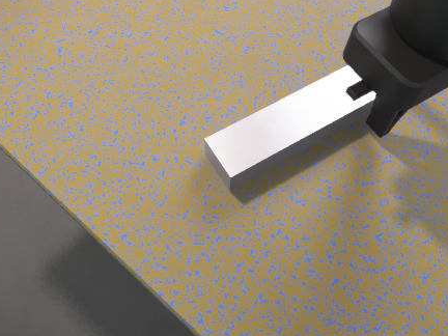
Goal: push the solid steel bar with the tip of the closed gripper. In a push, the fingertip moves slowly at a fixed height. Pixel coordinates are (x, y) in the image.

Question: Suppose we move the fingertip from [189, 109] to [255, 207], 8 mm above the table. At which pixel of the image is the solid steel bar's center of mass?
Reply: [302, 119]

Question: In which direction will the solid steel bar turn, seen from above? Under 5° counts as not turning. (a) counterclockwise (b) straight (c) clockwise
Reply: a
